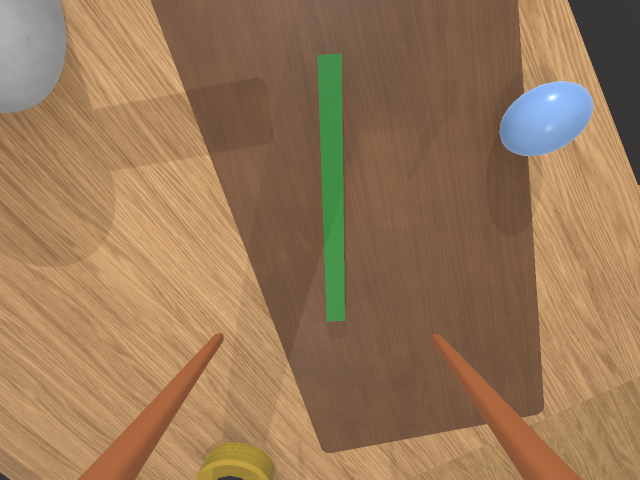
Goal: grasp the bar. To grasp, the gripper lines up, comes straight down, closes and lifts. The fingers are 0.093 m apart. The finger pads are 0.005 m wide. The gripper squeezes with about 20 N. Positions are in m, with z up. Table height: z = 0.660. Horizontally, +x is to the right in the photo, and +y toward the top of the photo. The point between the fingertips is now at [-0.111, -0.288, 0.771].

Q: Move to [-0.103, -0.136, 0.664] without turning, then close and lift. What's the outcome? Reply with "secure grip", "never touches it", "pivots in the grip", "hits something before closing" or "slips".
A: secure grip
